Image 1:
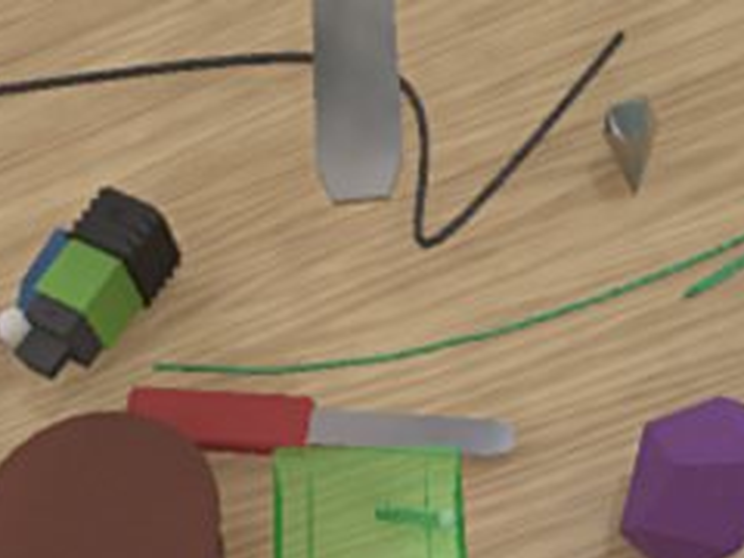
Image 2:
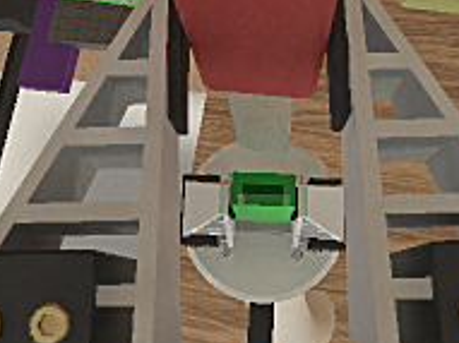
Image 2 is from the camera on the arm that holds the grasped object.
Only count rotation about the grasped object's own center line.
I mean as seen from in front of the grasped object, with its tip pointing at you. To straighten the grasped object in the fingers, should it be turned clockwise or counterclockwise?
Clockwise
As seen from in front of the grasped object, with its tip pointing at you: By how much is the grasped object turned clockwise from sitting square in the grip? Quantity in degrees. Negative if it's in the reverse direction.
-7
